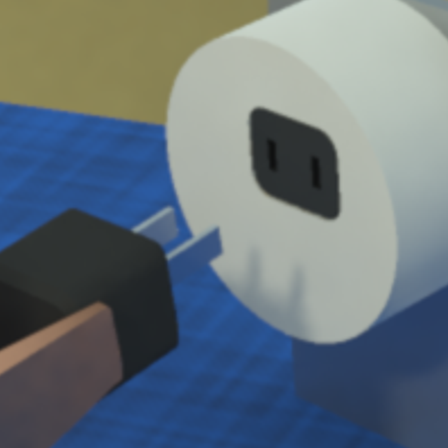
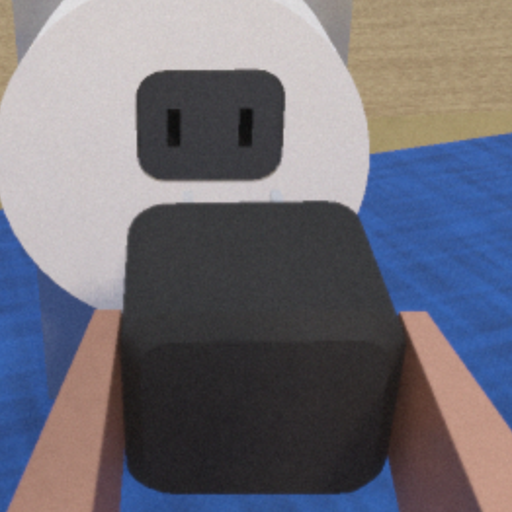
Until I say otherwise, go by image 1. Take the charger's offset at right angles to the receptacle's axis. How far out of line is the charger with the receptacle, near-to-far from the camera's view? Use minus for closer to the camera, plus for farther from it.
-1.0 mm

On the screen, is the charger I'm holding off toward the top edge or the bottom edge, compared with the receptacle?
bottom

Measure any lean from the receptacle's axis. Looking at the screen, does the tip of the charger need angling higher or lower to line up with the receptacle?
Lower
